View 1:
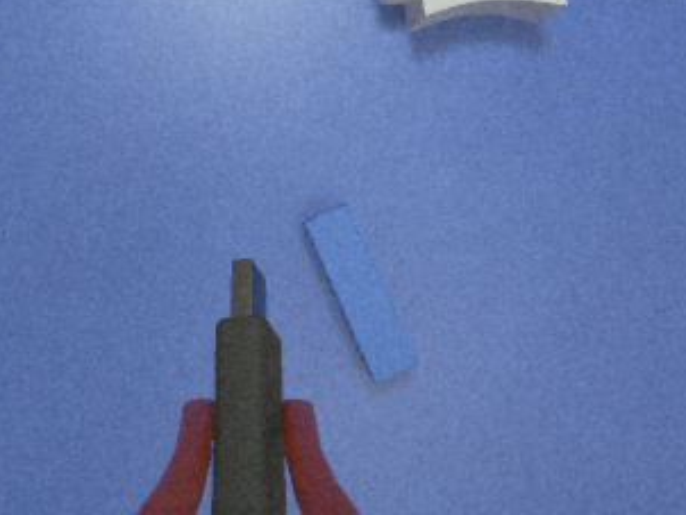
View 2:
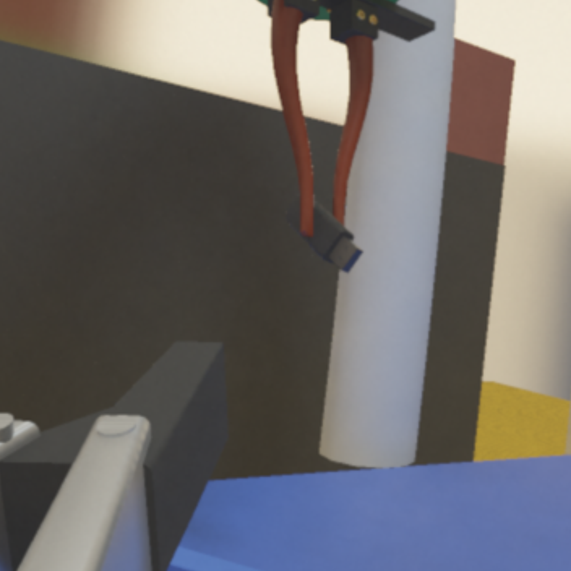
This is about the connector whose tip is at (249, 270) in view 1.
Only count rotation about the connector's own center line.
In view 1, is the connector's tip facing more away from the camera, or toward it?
away
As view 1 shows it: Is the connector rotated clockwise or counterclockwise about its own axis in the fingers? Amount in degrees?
14.7 degrees counterclockwise
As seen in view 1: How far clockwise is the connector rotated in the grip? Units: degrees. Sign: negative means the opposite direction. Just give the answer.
-14.7
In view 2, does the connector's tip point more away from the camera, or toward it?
toward
